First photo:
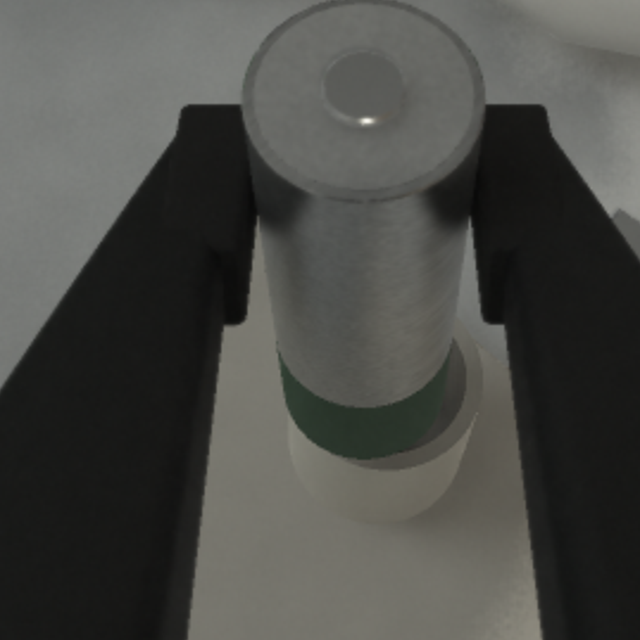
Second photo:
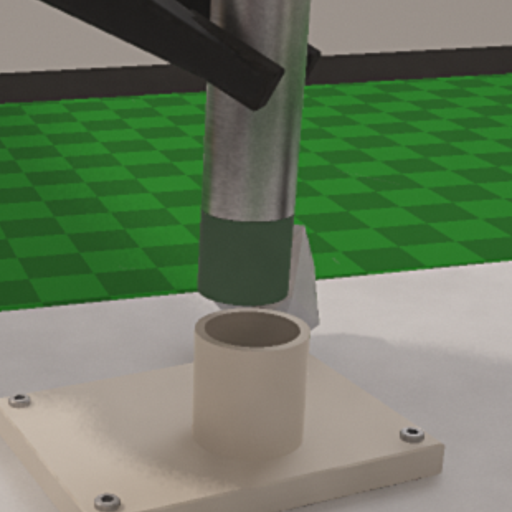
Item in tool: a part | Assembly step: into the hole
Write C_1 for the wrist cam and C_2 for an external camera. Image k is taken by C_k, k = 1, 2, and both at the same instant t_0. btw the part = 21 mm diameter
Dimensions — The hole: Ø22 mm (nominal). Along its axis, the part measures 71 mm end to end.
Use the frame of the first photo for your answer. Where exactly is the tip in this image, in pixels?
(364, 382)
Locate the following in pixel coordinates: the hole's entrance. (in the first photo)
(385, 375)
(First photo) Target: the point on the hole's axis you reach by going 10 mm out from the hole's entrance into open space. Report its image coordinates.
(390, 348)
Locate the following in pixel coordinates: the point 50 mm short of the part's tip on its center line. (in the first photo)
(363, 202)
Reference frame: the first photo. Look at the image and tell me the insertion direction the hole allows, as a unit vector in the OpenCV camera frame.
[-0.05, 0.47, 0.88]
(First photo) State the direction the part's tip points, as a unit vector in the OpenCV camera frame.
[-0.01, 0.48, 0.88]
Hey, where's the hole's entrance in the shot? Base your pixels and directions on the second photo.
(252, 328)
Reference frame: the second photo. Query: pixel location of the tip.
(242, 292)
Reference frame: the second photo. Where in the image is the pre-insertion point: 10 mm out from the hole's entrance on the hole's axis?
(254, 288)
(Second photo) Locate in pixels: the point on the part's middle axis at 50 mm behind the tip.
(256, 72)
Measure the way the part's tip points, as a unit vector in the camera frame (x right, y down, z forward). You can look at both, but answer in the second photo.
[-0.01, 0.93, 0.38]
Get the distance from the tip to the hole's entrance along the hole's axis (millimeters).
7.3 mm
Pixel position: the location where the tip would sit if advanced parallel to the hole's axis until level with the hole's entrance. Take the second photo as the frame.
(241, 321)
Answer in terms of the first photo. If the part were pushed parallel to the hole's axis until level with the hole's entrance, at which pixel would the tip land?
(362, 401)
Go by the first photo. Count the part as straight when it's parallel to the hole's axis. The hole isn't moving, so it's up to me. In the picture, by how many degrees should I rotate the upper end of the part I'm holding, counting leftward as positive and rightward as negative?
-2°
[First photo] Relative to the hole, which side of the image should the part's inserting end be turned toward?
Left
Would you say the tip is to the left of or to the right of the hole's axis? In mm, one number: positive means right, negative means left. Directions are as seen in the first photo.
-2.7
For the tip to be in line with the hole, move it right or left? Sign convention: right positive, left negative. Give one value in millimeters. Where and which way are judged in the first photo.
2.7
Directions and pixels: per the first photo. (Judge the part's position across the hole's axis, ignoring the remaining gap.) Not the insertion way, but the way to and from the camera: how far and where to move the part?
4.1 mm farther from the camera
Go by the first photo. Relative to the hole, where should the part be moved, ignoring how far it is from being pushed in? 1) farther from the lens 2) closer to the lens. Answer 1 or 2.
1
